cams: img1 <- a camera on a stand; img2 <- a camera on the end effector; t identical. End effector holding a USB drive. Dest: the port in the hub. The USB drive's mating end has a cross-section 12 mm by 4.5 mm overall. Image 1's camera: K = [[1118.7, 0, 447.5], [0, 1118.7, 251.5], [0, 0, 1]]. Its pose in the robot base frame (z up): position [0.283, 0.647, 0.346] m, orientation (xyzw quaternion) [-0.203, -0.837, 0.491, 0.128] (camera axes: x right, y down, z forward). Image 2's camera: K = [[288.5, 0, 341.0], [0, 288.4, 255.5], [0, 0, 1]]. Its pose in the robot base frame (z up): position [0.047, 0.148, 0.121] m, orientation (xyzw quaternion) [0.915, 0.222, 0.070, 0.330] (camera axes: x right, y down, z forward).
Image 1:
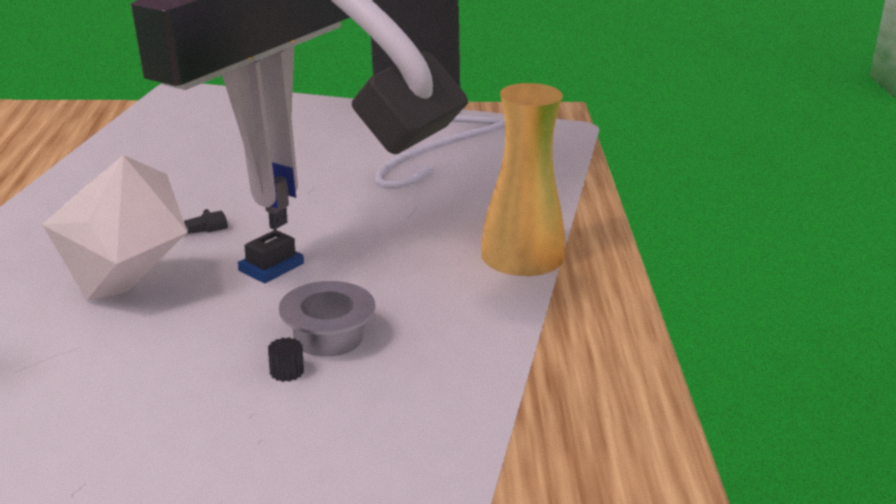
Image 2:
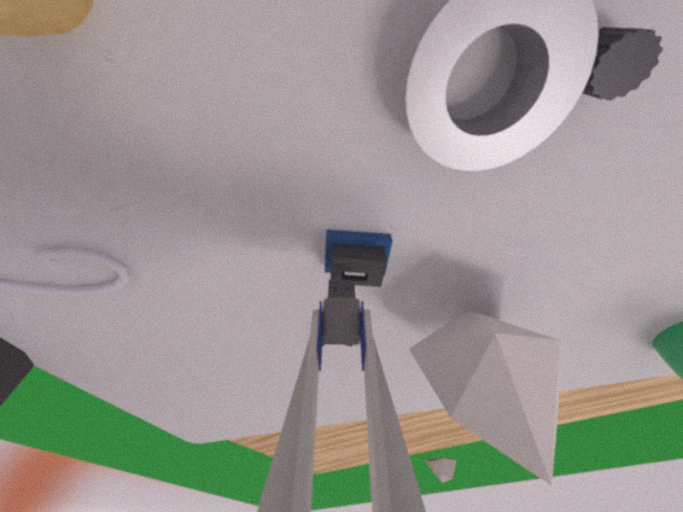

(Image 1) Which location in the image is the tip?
(278, 225)

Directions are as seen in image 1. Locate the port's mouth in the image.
(270, 238)

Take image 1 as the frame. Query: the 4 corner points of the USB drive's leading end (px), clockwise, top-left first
(269, 228), (282, 220), (288, 222), (274, 230)

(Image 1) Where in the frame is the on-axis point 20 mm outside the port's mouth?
(268, 208)

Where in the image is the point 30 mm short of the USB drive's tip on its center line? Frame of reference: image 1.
(275, 181)

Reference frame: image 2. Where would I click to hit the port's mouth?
(354, 276)

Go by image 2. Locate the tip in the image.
(341, 283)

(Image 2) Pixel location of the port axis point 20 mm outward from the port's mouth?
(355, 308)

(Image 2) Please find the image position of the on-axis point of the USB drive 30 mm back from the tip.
(341, 339)

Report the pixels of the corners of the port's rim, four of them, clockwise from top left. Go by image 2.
(342, 271), (368, 273), (366, 281), (341, 279)

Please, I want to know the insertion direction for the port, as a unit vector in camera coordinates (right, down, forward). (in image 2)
[0.02, -0.63, 0.77]

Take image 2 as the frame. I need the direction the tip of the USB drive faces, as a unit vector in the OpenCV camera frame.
[0.00, -0.63, 0.77]

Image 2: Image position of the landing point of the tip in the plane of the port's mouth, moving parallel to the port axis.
(341, 273)

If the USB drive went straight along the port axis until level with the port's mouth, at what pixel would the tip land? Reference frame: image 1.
(279, 235)

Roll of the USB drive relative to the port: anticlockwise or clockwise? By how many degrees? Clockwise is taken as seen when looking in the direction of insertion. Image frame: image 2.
Anticlockwise, 4°

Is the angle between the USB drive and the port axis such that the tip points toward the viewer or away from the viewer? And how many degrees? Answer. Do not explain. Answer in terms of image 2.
0°

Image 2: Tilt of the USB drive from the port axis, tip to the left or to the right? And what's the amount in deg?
Left, 1°
